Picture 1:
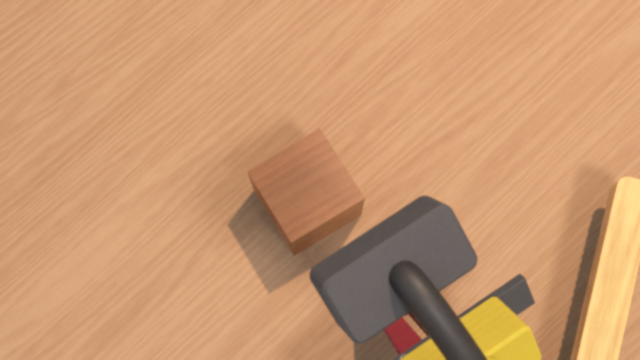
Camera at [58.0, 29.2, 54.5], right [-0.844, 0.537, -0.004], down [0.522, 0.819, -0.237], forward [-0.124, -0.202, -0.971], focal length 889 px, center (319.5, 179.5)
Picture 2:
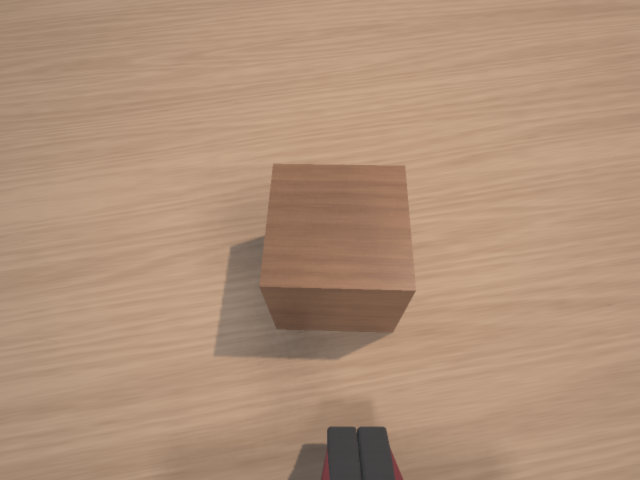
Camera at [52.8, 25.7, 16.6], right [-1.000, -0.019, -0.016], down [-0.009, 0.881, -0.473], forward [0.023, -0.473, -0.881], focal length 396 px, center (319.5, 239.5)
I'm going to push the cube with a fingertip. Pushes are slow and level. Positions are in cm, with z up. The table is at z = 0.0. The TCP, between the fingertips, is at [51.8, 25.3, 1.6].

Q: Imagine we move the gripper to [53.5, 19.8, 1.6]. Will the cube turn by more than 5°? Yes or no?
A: Yes

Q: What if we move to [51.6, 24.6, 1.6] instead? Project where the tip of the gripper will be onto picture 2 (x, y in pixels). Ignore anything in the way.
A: [361, 418]
